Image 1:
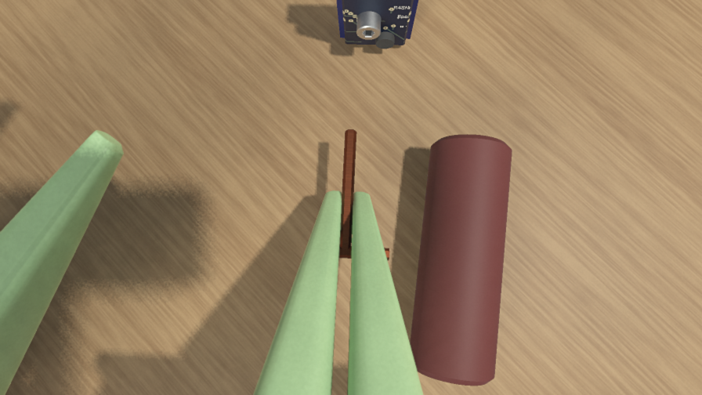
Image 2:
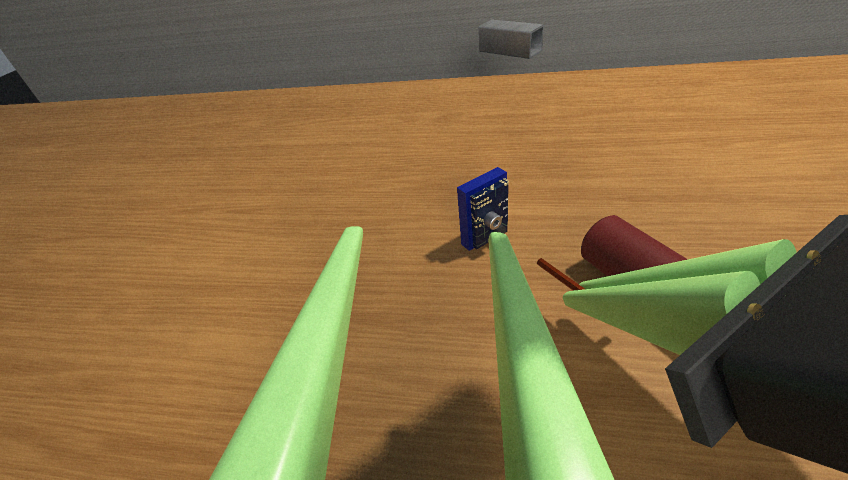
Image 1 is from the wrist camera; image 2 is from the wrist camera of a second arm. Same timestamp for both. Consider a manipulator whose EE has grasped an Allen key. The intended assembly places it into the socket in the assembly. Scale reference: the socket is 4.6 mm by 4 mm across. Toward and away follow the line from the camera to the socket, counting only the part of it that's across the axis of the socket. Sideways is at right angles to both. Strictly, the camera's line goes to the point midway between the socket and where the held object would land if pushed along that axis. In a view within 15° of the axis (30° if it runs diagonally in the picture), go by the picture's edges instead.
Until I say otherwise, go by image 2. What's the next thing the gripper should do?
Roll the Allen key 3° counterclockwise, as seen from its tail end. Move the Allen key 3.3 mm toward the top of the picture and 3.7 mm to the far side. Then guide it straight in.
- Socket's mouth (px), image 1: (368, 33)
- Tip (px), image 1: (350, 130)
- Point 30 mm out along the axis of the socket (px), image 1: (365, 111)
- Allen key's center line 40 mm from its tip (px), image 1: (345, 242)
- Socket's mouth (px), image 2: (496, 223)
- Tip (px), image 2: (539, 261)
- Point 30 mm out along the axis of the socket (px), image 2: (534, 250)
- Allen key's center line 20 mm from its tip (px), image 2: (570, 283)
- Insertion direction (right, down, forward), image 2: [-0.56, -0.50, 0.66]
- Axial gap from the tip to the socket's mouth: 37.8 mm
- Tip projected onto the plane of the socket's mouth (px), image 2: (489, 225)
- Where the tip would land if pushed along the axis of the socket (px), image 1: (355, 32)
